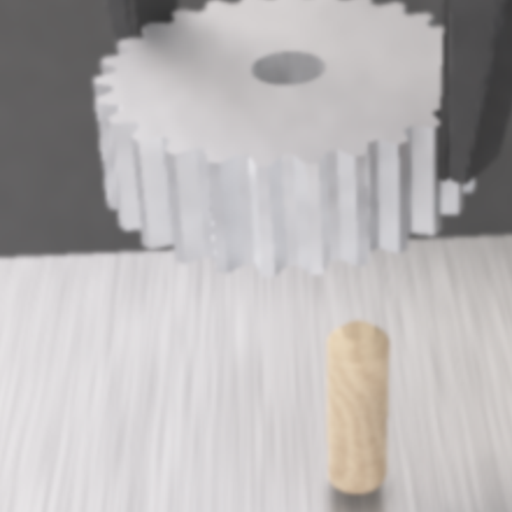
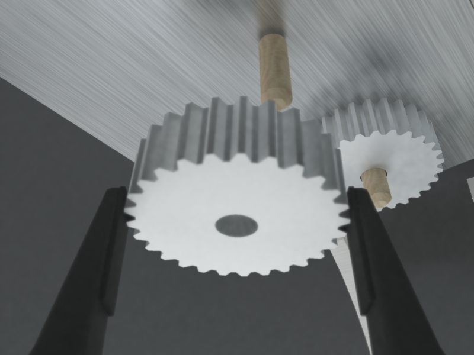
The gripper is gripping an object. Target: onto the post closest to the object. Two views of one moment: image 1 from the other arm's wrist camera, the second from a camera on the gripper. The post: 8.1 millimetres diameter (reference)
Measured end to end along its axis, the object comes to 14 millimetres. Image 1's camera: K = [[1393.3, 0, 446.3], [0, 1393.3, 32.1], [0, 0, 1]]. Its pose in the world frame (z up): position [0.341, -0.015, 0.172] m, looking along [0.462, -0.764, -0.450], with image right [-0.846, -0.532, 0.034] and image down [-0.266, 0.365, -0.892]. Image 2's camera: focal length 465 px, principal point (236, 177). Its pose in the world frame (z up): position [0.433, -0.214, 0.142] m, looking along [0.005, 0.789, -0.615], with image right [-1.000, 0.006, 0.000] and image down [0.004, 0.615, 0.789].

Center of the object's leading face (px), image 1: (293, 168)
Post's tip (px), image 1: (358, 330)
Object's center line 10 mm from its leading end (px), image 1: (289, 98)
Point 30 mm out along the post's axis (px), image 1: (359, 131)
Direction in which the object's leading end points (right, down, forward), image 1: [-0.01, 0.90, 0.43]
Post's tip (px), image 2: (277, 104)
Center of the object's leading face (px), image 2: (238, 172)
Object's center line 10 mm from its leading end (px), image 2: (237, 209)
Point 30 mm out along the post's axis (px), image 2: (284, 202)
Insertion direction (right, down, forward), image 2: [0.00, -0.79, 0.61]
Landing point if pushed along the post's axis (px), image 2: (238, 106)
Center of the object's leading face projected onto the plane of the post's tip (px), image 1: (295, 306)
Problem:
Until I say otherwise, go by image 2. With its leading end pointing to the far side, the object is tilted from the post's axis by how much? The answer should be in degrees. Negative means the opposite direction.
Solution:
0.2
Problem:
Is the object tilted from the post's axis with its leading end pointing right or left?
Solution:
Right
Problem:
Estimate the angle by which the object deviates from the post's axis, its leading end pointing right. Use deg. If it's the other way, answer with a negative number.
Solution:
2.0
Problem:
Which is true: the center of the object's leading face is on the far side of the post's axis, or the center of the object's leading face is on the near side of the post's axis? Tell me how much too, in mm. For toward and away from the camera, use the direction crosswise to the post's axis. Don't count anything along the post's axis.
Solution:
0 mm
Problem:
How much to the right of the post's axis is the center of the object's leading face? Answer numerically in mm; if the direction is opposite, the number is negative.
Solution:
-10
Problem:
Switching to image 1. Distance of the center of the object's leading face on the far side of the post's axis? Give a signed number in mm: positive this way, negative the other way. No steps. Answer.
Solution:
5
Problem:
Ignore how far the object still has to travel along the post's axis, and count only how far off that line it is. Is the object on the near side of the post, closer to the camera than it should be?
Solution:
No
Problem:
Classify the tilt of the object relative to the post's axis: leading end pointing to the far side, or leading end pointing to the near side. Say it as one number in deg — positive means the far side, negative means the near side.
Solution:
-1.3
